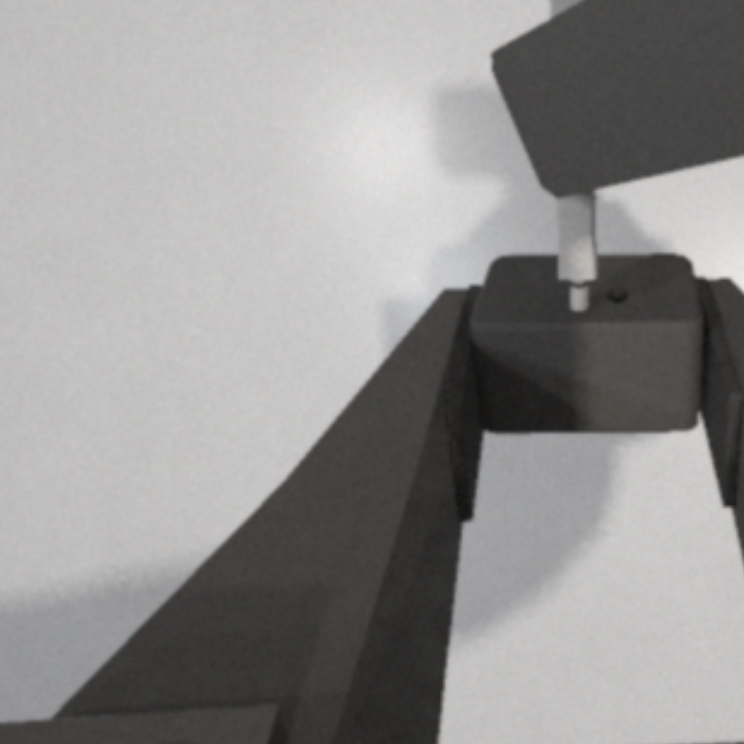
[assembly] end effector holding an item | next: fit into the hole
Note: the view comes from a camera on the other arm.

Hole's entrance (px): (617, 295)
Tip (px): (579, 306)
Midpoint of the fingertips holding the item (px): (525, 120)
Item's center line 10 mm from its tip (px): (577, 228)

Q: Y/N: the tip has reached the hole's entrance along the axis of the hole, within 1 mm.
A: Yes
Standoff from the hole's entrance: 0.3 mm
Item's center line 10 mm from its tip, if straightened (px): (577, 232)
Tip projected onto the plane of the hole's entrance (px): (579, 308)
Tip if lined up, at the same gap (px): (617, 293)

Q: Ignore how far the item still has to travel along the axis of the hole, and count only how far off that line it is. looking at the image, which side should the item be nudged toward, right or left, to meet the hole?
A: right

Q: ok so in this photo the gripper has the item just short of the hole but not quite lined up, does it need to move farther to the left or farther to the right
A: farther to the right

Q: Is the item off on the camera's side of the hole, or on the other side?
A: the camera's side

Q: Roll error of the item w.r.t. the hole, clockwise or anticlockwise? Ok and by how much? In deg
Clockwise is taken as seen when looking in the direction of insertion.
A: Hard to tell from this view: somewhere between 24 degrees clockwise and 13 degrees anticlockwise. I'd look again from closer, or from another side.

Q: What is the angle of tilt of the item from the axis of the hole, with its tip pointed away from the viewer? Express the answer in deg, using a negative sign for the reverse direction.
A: -7

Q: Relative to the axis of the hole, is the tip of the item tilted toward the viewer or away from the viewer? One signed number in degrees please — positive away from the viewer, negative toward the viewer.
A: -7

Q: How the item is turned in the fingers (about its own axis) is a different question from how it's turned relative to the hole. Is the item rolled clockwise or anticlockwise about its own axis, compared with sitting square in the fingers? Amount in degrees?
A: Can't tell exactly from this view: probably between 18 degrees clockwise and 20 degrees anticlockwise. I'd look again from closer, or from another side.
